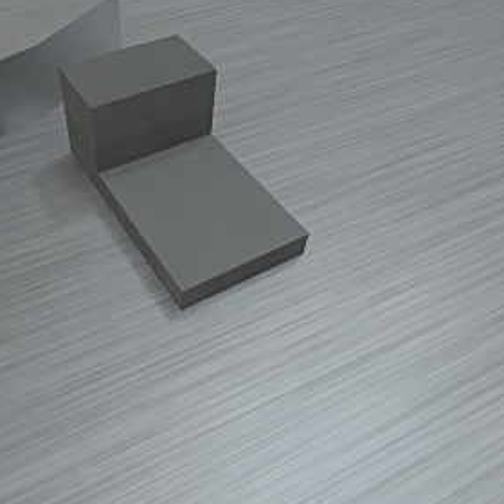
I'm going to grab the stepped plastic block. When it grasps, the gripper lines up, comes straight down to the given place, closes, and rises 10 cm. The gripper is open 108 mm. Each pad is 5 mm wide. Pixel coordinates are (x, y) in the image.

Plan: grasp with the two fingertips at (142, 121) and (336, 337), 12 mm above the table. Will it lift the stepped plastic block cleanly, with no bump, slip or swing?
No.
